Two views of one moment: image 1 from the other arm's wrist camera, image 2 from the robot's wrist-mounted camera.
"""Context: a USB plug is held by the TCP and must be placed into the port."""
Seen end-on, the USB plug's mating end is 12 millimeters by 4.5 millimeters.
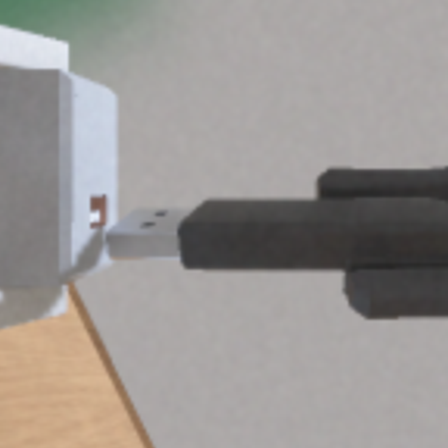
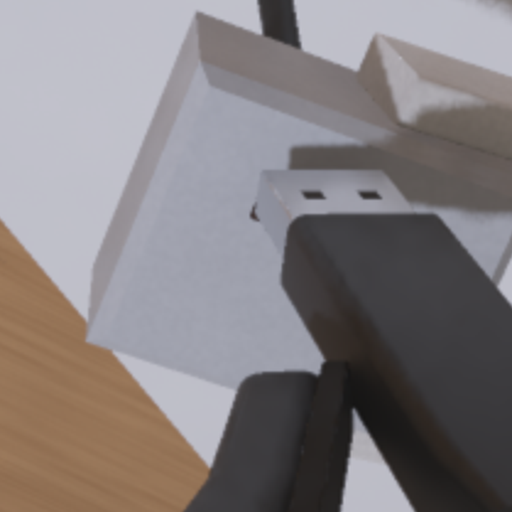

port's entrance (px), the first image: (98, 211)
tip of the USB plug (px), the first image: (121, 233)
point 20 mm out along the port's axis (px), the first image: (228, 211)
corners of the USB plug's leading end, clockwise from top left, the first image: (104, 231), (135, 207), (138, 234), (107, 259)
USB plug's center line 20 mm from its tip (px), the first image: (244, 233)
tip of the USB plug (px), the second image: (319, 190)
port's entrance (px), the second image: (318, 216)
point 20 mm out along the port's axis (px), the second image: (339, 303)
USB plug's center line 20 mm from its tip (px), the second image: (391, 294)
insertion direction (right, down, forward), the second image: [-0.13, -0.28, 0.95]
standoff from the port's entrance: 3.3 mm
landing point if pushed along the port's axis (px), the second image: (316, 178)
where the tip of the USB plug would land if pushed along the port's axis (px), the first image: (100, 233)
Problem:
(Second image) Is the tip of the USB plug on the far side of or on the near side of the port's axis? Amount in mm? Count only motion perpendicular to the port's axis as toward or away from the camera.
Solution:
3.8 mm to the near side
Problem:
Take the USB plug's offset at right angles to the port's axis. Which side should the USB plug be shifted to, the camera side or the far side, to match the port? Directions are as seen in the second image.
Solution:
The far side, 3.8 mm.
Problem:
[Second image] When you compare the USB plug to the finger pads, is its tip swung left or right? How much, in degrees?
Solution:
21° left
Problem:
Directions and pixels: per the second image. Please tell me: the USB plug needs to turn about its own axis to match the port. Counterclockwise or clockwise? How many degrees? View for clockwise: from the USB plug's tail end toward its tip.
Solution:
16° clockwise
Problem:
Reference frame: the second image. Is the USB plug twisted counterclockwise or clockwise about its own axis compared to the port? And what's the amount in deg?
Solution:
16° counterclockwise
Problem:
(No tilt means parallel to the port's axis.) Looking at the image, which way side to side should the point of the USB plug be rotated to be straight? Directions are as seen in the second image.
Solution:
Right
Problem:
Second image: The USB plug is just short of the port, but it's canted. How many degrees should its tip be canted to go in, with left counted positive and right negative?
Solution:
-11°
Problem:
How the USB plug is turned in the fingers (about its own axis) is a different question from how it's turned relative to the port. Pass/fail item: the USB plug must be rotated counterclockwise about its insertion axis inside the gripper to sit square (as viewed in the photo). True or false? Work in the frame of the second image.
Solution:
True
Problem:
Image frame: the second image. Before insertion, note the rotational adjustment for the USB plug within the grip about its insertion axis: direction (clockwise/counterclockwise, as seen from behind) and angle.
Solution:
Counterclockwise, 14°
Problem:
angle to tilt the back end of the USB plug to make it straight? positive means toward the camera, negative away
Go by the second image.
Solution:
+8°
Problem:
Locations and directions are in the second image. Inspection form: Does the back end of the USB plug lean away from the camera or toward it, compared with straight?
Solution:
The back end leans 8° away from the camera.
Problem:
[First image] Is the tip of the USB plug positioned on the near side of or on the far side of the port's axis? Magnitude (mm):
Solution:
1.8 mm to the far side
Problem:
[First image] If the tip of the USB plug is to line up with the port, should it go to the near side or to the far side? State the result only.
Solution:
near side
